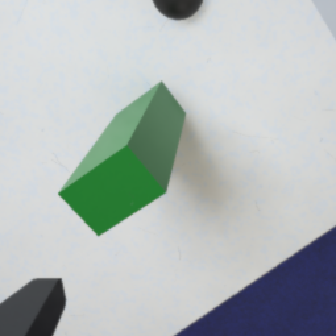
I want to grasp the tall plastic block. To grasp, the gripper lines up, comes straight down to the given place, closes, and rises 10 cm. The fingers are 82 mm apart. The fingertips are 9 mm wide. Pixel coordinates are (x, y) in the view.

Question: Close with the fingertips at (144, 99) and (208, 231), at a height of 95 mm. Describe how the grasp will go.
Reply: A finger catches its edge, and pushes it aside.
